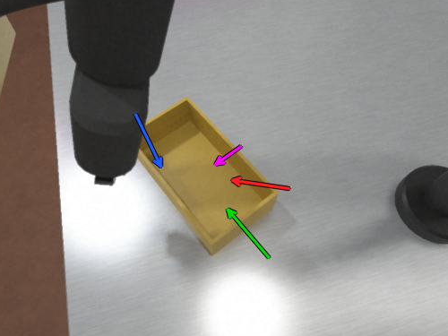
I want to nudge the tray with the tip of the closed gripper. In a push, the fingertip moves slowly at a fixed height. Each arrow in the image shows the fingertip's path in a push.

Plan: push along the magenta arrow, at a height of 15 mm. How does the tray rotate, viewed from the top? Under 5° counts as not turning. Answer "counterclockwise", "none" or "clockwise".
none
